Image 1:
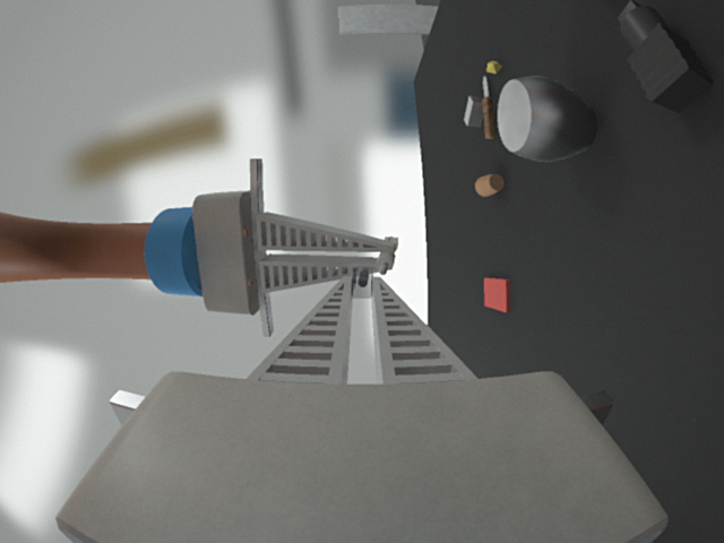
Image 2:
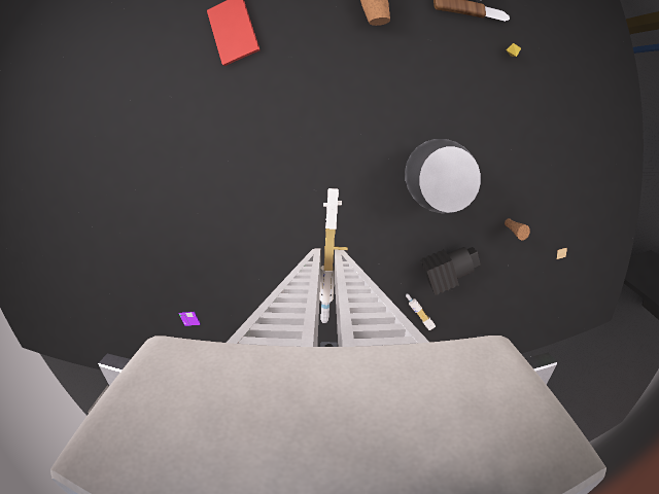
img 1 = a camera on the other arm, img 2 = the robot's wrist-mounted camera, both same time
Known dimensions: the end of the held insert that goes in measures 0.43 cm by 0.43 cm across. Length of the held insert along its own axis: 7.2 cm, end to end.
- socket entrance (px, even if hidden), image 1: (364, 273)
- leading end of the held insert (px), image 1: (382, 273)
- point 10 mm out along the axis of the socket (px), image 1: (365, 268)
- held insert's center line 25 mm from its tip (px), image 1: (386, 258)
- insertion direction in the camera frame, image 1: [-0.07, 0.30, -0.95]
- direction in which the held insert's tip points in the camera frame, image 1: [-0.16, 0.36, -0.92]
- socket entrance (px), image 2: (329, 346)
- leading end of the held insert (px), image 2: (324, 322)
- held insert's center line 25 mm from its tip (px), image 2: (327, 280)
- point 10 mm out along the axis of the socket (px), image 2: (329, 331)
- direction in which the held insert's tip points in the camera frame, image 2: [-0.06, 0.97, 0.22]
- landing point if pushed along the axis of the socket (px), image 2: (324, 336)
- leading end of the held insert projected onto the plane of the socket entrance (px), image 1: (382, 278)

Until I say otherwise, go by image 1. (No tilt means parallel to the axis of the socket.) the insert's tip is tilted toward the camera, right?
no

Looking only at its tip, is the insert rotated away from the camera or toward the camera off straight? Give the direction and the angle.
Away from the camera, 4.1°

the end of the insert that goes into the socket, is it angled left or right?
left

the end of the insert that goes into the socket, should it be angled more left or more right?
right

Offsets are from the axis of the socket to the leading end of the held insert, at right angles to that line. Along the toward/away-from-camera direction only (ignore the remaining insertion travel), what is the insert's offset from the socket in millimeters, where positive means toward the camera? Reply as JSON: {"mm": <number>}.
{"mm": -1.7}

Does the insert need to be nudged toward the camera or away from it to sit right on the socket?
Toward it

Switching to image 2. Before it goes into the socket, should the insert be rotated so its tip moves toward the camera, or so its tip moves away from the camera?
It should be rotated so its tip moves away from the camera.

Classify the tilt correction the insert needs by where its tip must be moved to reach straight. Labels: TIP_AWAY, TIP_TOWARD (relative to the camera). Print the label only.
TIP_AWAY

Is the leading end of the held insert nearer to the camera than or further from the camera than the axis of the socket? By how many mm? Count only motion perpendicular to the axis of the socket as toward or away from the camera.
9.5 mm further

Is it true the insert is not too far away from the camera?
No
